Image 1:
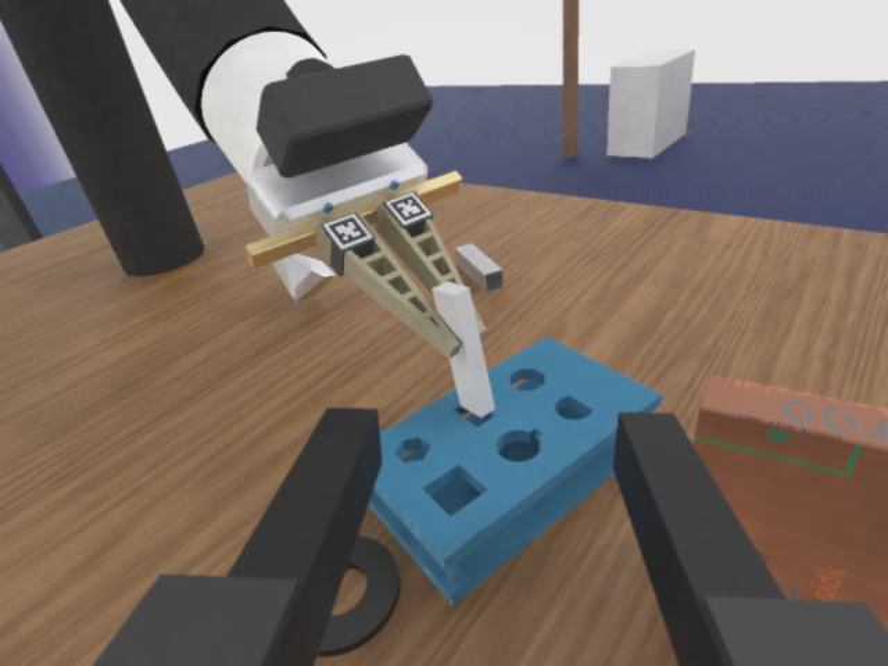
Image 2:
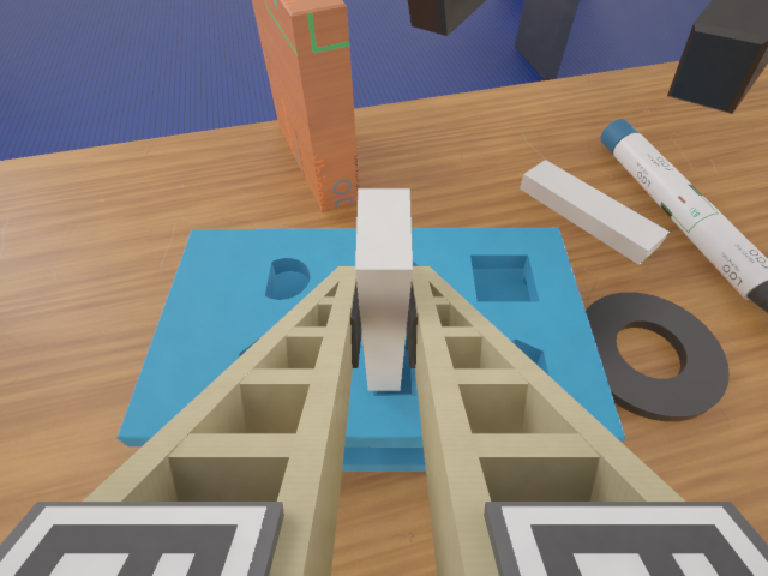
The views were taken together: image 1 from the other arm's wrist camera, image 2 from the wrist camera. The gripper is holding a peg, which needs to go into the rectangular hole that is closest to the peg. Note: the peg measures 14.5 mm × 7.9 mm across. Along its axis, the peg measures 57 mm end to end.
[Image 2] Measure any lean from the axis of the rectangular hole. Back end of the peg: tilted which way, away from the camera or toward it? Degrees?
Toward the camera, 8°
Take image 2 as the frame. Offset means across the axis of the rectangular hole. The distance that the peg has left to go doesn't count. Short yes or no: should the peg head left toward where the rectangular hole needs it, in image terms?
No
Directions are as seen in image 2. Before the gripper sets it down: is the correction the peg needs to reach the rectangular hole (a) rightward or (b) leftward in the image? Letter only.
a
